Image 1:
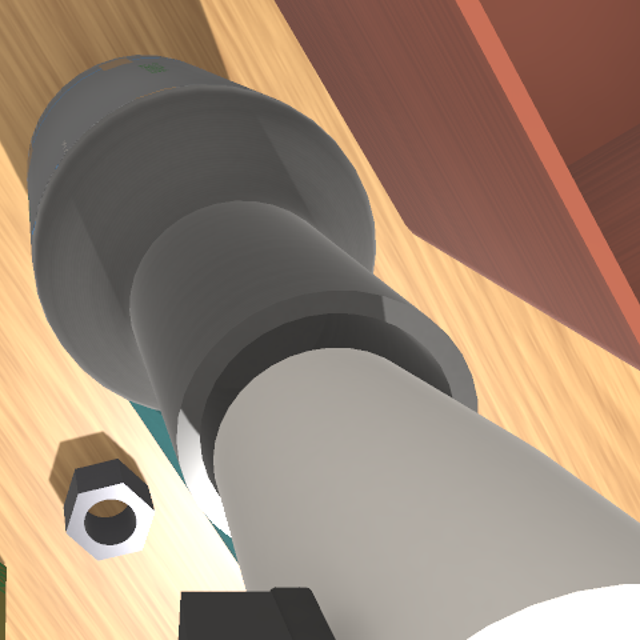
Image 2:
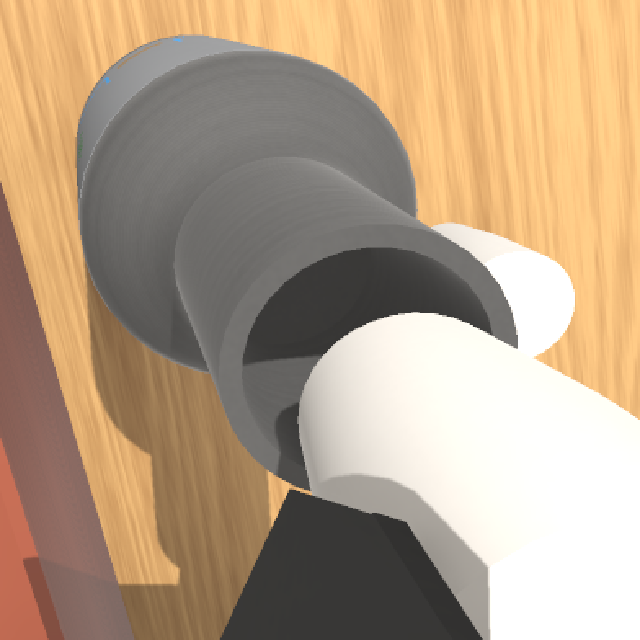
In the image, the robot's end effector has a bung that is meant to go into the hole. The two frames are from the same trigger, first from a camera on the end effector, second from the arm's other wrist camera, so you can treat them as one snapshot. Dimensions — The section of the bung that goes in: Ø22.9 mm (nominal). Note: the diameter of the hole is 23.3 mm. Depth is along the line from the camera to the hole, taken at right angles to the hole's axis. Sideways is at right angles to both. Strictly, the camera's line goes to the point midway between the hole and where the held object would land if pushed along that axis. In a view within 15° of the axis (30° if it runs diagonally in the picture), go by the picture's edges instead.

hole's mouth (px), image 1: (327, 431)
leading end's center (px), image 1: (324, 451)
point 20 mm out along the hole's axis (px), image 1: (446, 599)
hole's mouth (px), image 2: (367, 367)
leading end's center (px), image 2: (410, 416)
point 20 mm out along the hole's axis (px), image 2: (485, 510)
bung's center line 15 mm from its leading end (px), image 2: (499, 535)
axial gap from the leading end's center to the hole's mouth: 5 mm
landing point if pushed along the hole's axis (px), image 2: (385, 386)
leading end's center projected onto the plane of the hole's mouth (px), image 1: (302, 418)
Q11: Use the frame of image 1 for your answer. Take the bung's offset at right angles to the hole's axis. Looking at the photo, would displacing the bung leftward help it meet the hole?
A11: No
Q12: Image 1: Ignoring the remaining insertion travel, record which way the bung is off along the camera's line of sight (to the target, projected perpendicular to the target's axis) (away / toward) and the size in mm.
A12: Toward, 2 mm
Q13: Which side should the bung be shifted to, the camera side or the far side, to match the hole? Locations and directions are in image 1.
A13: The far side, 2 mm.
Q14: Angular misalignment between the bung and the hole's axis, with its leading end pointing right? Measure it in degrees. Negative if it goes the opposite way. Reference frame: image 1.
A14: -2
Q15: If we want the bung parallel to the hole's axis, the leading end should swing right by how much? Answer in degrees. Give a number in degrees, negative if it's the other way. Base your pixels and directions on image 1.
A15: 2
